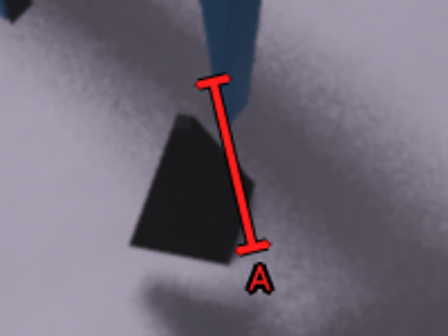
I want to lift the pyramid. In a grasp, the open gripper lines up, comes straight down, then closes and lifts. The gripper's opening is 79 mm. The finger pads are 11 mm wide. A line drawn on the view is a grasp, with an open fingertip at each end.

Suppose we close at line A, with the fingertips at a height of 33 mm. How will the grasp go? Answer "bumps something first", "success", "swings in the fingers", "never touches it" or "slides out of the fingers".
slides out of the fingers
